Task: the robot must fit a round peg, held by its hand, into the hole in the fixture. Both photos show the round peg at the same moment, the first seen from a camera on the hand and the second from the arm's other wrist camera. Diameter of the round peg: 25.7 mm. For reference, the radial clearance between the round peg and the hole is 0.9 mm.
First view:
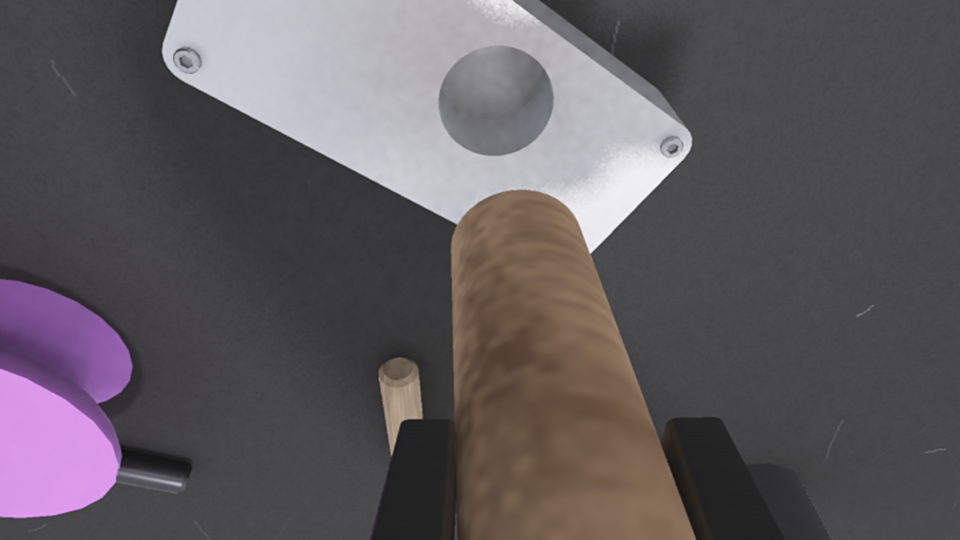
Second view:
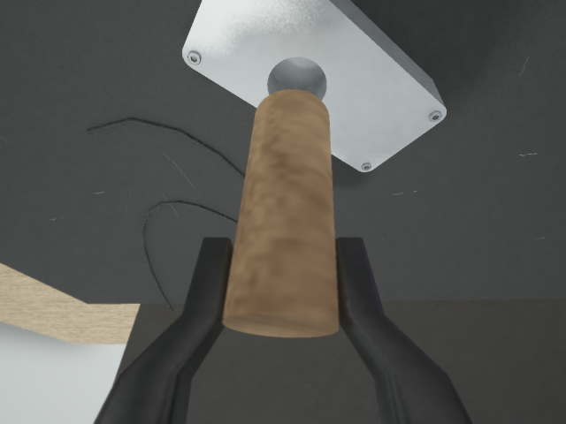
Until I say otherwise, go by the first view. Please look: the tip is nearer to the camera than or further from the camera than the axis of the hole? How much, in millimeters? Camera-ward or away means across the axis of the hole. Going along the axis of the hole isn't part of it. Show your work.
The first view: tip at (516, 248), hole at (496, 104)
The second view: tip at (292, 122), hole at (296, 87)
Let g be the gap along the axis, d the offset away from the first view's camera, and s the offset to the right in the first view
s ≈ -0.7 mm
In the first view it looks 27.4 mm out along the axis: 0.4 g + 0.91 d + 0.01 s = 27.4
In the second view it looks 11.1 mm out along the axis: 0.51 g - 0.85 d + 0.14 s = 11.1
Solving: g = 41.6 mm, d = 11.8 mm
So: further, 11.8 mm

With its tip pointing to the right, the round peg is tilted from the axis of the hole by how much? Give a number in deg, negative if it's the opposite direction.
-1

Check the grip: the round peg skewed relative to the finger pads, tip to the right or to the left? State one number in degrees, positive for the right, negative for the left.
-3

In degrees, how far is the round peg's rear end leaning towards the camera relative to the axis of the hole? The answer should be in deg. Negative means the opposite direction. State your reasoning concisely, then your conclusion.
If it were straight, the round peg would be seen about 38° from end-on
It's seen about 34° from end-on
Its rear end leans 38 - 34 = 4° nearer to the camera, so its tip points further from the camera
So: +4
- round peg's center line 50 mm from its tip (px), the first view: (558, 467)
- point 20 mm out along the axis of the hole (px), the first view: (502, 143)
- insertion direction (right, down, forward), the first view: [-0.05, -0.63, 0.77]
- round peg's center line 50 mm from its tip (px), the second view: (284, 255)
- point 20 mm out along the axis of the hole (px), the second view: (295, 113)
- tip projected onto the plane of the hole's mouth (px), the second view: (295, 61)
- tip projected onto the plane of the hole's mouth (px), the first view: (500, 148)
